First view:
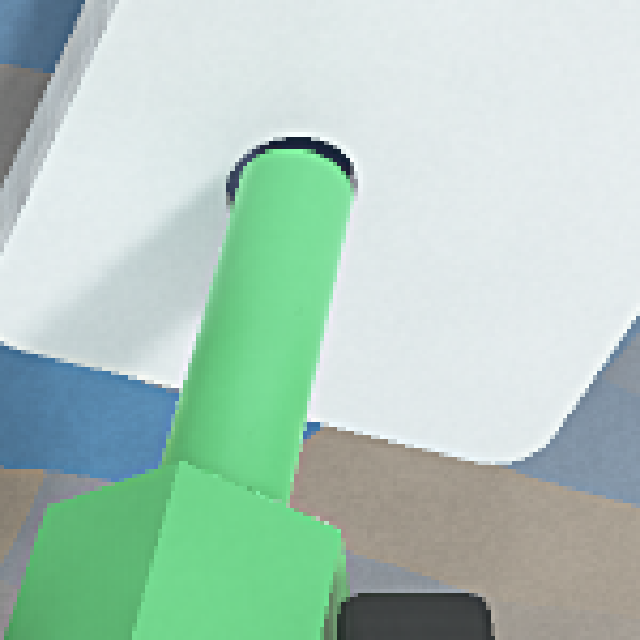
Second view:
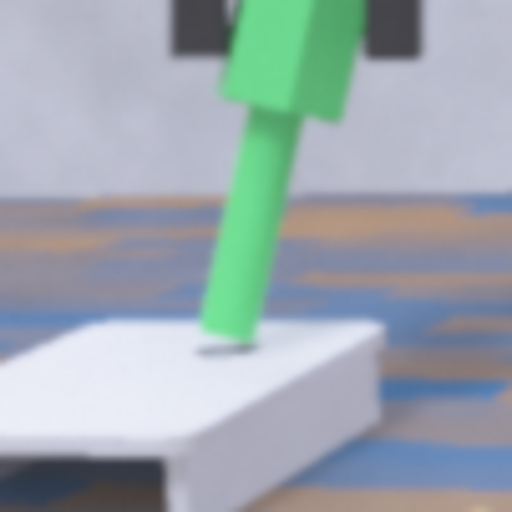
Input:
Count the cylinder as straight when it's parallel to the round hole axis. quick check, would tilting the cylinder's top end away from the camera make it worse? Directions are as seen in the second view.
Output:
yes
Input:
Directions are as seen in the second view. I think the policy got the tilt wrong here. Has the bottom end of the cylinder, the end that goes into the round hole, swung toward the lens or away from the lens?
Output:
toward
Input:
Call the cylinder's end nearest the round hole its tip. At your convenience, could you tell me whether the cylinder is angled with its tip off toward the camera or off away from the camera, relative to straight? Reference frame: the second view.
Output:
Toward
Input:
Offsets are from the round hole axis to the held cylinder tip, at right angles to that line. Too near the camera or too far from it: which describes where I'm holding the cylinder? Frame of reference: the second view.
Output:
Too near the camera.
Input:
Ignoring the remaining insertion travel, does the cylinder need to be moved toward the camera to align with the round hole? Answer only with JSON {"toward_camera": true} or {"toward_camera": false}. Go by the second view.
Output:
{"toward_camera": false}
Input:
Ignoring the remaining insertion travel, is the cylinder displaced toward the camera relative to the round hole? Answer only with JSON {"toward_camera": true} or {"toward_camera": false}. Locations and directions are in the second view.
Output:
{"toward_camera": true}
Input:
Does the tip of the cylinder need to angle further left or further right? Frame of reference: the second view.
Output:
Further right
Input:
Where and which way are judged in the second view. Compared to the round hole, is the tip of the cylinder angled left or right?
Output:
Left.
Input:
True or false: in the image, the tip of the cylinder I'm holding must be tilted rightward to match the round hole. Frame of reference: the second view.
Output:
True
